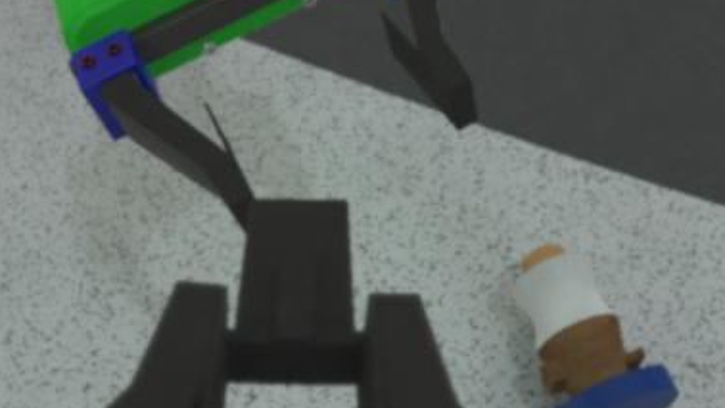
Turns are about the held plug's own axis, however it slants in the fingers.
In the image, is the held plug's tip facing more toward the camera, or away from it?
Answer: Away
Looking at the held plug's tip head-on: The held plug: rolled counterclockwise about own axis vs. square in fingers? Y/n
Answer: No
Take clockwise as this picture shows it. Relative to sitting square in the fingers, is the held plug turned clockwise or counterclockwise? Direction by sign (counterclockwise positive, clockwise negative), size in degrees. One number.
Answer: 3
